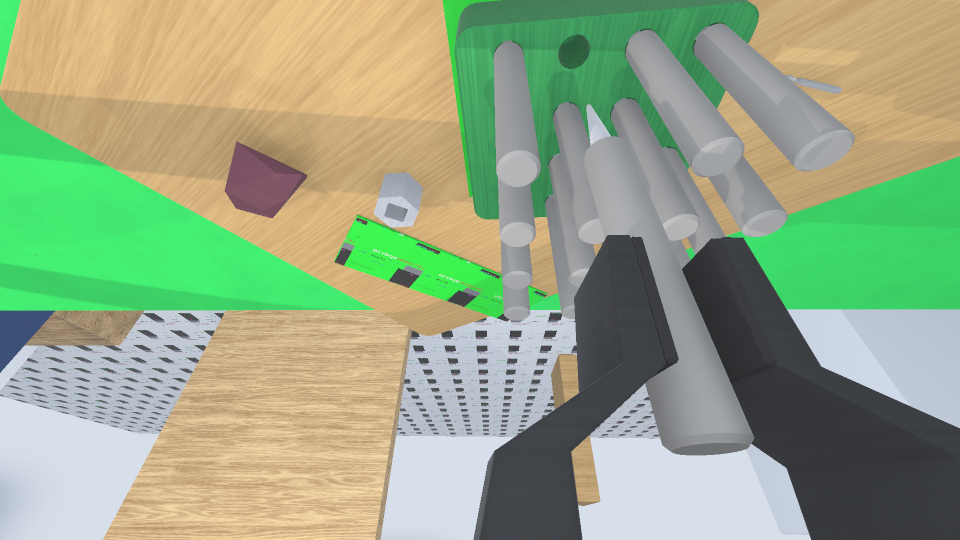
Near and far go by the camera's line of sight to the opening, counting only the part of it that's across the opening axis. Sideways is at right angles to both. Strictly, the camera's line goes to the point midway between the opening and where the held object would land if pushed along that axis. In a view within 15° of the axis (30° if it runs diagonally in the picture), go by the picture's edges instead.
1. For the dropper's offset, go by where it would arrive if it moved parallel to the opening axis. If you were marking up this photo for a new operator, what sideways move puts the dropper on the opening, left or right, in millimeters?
Right, 1.5 mm
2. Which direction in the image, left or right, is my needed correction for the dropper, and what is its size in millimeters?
Right, 1.5 mm
